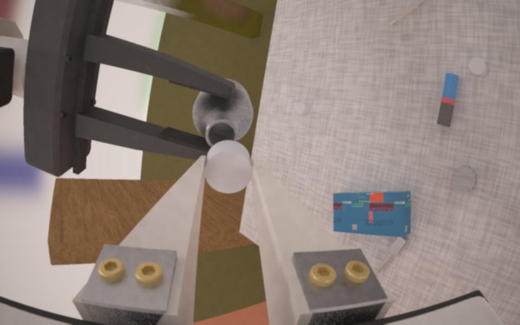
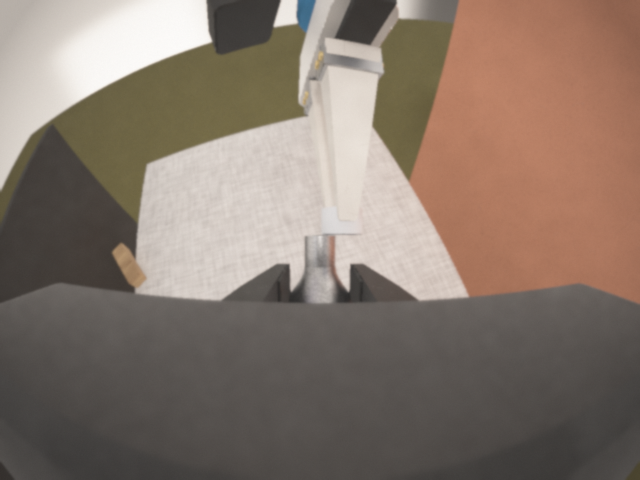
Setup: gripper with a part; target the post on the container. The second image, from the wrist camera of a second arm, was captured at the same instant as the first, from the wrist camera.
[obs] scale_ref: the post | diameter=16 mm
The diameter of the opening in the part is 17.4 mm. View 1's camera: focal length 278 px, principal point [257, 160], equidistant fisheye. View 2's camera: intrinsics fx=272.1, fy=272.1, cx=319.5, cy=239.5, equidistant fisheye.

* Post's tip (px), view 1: [221, 135]
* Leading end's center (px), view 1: [228, 160]
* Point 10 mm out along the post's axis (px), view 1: [221, 142]
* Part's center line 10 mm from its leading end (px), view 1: [228, 169]
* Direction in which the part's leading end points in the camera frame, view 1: [-0.10, -0.42, 0.90]
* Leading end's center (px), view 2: [342, 234]
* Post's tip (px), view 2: [320, 235]
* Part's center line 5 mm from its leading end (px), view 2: [342, 225]
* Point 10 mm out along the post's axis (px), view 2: [320, 216]
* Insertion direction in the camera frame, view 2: [0.00, 1.00, -0.01]
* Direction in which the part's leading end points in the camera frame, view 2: [0.00, 1.00, -0.01]
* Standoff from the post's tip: 0.8 mm
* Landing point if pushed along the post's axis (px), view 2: [342, 236]
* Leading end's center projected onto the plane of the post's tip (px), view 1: [228, 159]
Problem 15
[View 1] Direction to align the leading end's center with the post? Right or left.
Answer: Left
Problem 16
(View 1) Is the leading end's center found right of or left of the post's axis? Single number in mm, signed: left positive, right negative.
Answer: -3.5
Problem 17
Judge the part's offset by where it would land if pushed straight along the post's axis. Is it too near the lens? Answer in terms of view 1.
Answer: No
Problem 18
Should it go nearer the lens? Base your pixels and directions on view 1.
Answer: Yes
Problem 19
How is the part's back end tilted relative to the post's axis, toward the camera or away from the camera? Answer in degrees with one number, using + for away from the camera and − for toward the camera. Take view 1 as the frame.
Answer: 0
